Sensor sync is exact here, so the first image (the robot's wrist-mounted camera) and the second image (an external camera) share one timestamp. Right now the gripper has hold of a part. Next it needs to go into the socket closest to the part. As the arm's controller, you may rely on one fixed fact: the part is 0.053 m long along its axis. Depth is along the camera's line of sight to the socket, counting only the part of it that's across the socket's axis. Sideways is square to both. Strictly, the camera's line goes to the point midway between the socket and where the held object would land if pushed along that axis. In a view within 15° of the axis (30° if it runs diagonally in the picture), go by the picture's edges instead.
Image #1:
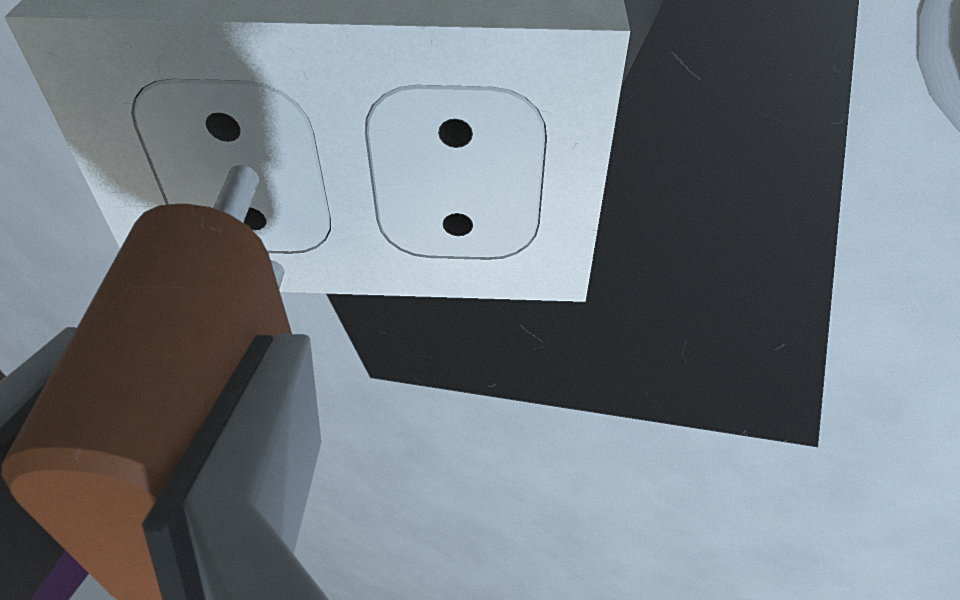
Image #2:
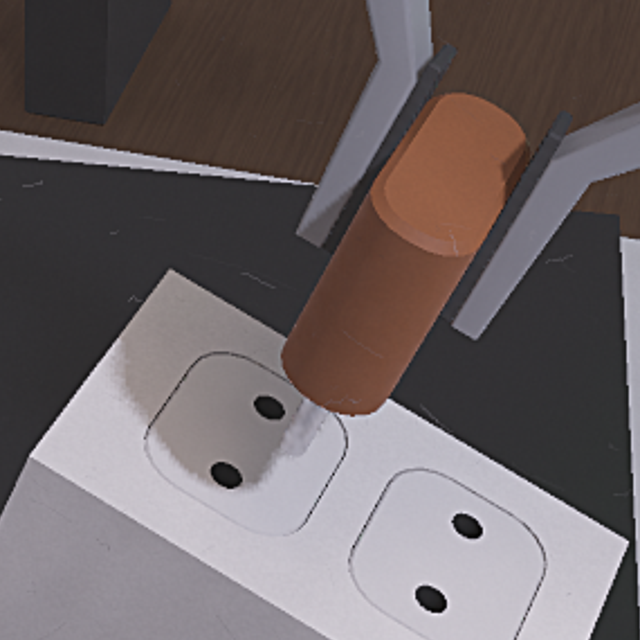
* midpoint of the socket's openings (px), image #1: (237,175)
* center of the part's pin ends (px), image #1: (259,224)
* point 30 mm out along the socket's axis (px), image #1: (180,308)
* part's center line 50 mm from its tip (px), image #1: (146,528)
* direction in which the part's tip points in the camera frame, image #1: [0.04, -0.74, 0.68]
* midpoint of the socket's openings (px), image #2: (248,441)
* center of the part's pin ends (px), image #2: (312,413)
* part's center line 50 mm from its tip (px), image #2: (447,181)
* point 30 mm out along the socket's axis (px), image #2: (321,311)
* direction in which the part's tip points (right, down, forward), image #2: [-0.32, 0.68, 0.66]
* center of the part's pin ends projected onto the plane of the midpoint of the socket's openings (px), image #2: (284,462)
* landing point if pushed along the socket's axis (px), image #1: (276,176)
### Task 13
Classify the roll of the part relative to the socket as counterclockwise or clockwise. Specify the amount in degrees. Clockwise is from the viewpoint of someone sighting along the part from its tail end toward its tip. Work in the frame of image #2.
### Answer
0 degrees
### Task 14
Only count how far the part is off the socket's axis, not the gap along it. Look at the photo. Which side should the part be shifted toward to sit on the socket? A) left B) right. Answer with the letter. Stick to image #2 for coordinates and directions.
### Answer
A
